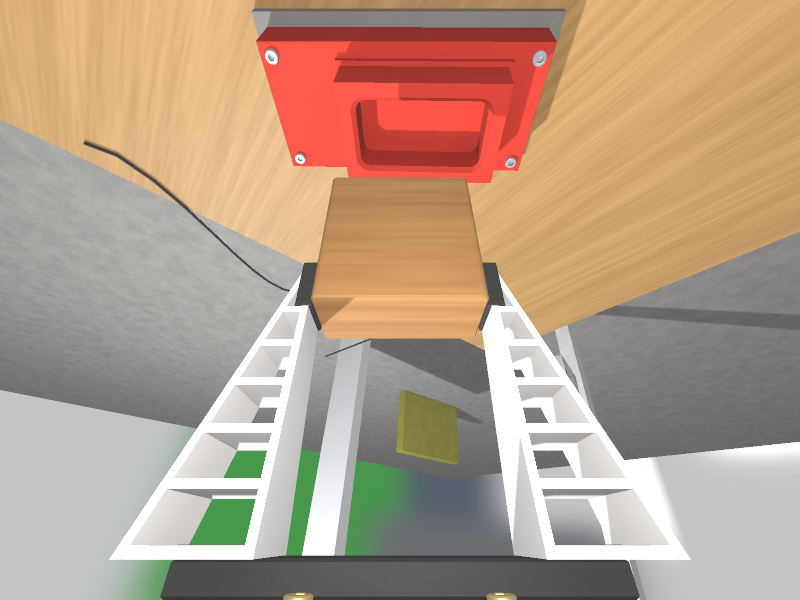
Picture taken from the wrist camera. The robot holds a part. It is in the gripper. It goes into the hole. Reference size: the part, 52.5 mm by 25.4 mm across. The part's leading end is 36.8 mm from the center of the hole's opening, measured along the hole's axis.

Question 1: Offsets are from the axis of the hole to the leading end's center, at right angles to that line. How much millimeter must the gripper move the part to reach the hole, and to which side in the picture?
7 mm to the right
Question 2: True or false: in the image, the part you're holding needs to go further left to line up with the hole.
False
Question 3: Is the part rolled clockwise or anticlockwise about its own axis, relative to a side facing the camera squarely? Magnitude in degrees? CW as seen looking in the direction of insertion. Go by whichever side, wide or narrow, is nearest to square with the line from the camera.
0°
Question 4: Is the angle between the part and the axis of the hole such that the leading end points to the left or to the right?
left
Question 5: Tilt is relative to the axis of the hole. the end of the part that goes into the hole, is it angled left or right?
left
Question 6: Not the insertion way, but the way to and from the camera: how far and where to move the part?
8 mm closer to the camera
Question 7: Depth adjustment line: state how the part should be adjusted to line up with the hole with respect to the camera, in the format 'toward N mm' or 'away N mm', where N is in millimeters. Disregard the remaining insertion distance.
toward 8 mm
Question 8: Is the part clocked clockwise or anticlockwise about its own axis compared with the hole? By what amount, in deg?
clockwise, 1°
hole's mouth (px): (420, 138)
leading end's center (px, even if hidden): (399, 203)
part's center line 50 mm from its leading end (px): (399, 300)
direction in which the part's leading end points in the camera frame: [0.00, -0.81, 0.58]
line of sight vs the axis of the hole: 29°
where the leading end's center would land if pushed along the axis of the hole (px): (404, 153)
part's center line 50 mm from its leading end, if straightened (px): (391, 300)
